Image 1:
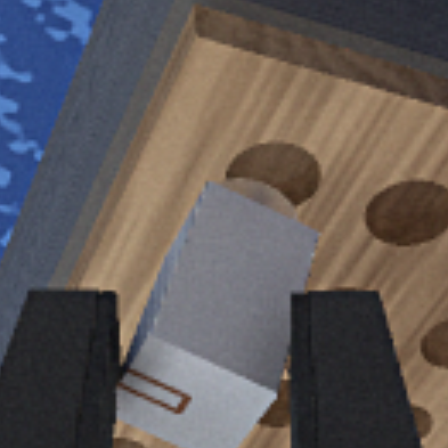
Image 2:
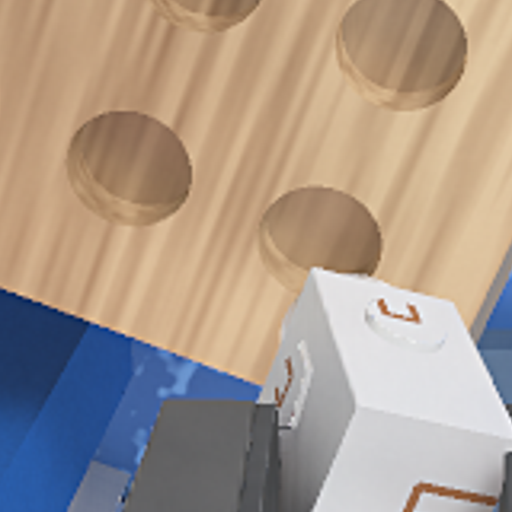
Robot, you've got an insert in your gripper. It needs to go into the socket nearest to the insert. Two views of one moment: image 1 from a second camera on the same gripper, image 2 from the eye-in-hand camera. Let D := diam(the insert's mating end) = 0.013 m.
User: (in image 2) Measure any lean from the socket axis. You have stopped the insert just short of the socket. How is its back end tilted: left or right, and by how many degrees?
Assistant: Right, 16°
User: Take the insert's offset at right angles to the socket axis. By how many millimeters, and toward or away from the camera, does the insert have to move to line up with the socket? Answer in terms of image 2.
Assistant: 3.0 mm toward the camera.
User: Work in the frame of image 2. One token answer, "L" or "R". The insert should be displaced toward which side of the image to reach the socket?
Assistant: L
